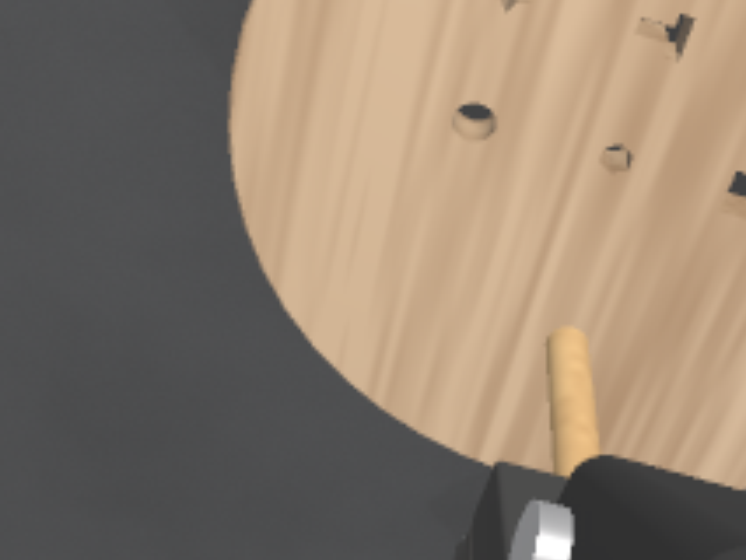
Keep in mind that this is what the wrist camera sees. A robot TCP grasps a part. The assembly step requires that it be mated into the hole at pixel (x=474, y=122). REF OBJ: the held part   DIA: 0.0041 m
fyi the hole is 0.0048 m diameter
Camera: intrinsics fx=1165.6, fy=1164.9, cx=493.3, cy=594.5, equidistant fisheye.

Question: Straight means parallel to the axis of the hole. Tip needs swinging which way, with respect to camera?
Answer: Toward the camera.
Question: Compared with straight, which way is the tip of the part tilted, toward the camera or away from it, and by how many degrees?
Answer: Away from the camera, 4.2°
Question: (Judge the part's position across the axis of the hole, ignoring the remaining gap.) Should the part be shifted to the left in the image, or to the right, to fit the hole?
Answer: It should be shifted to the left.
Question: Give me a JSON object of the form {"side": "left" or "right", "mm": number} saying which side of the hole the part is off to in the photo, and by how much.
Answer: {"side": "right", "mm": 11}
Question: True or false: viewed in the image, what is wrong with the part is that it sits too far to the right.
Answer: True
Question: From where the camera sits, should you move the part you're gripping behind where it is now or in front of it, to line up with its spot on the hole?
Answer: In front
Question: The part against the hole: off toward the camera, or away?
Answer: away
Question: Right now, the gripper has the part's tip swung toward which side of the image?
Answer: Left
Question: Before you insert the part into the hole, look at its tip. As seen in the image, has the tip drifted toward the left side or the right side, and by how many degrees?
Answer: The left side, 3.0 degrees
